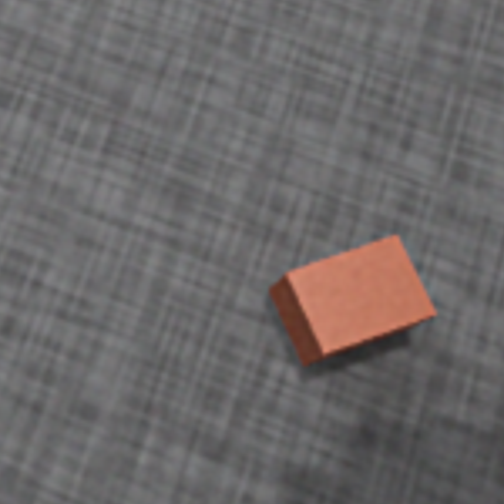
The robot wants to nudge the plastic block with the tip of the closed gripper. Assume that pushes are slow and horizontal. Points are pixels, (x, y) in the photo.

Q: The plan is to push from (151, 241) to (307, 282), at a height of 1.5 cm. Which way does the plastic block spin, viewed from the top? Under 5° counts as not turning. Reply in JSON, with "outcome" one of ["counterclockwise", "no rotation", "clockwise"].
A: {"outcome": "no rotation"}
